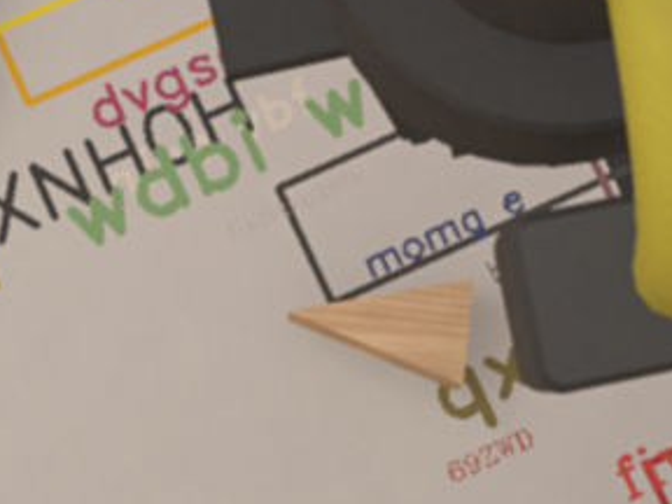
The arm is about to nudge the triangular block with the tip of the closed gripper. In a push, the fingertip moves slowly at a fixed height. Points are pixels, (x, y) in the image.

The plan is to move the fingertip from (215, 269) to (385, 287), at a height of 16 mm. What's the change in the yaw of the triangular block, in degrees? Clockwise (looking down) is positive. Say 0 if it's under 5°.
0
